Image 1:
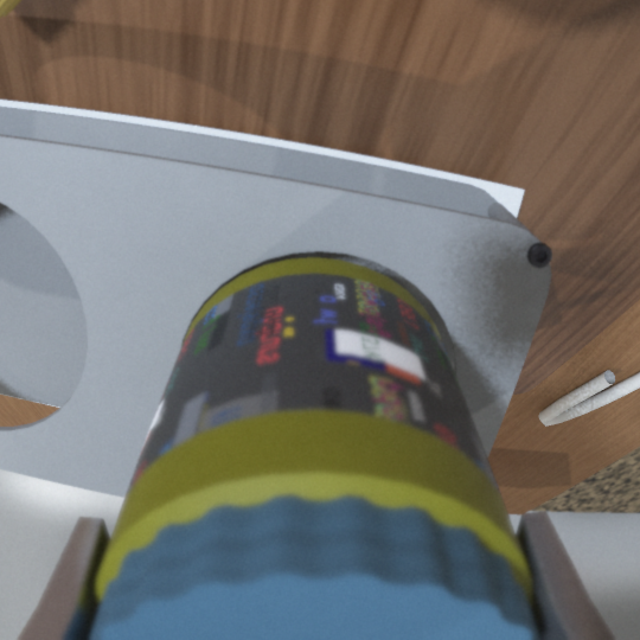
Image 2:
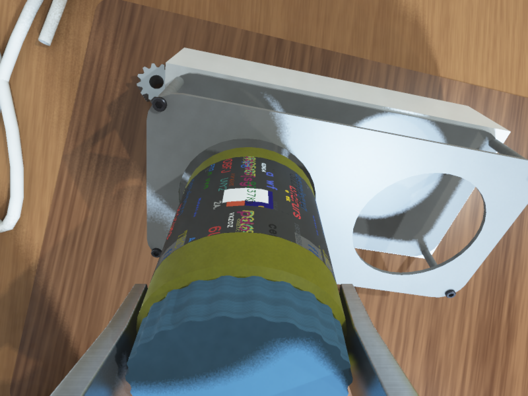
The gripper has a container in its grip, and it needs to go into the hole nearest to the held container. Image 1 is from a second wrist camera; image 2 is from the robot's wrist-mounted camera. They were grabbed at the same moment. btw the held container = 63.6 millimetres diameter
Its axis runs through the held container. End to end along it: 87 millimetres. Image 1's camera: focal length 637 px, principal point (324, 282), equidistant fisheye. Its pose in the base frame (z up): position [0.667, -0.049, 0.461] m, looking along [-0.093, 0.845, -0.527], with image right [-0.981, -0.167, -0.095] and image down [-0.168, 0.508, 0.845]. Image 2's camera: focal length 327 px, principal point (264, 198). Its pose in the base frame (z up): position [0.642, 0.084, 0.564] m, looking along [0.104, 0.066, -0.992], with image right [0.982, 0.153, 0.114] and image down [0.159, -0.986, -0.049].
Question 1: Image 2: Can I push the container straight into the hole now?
Yes. It's lined up and straight, so slide it straight in.
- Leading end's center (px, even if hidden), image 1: (313, 381)
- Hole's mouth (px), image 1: (317, 384)
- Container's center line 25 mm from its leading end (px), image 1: (313, 443)
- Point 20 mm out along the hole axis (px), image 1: (318, 433)
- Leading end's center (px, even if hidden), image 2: (249, 204)
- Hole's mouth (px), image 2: (247, 202)
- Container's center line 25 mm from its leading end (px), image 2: (247, 237)
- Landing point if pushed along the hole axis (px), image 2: (249, 204)
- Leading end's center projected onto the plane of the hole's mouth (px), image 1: (313, 380)

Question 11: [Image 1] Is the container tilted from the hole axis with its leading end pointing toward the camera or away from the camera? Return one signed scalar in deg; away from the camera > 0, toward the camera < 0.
0

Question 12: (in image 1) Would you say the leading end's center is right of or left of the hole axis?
Left

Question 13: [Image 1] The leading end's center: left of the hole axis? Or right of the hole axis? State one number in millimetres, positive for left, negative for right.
+1.0
